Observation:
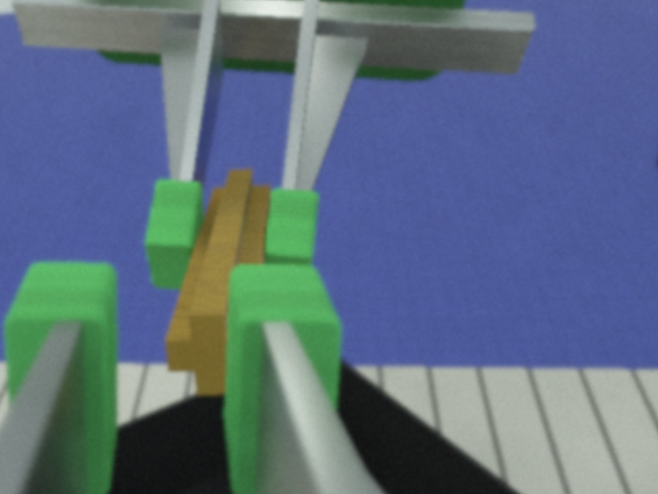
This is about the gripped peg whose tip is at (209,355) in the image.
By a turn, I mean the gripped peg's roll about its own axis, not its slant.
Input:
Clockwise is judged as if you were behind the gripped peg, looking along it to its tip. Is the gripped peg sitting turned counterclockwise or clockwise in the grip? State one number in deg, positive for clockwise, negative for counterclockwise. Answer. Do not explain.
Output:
+8

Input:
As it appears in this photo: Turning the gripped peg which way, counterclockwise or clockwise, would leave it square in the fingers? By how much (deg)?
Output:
clockwise, 8°

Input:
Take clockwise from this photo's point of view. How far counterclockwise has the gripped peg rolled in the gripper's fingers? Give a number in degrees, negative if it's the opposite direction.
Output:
+8

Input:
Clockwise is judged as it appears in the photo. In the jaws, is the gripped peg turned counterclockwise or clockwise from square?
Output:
counterclockwise
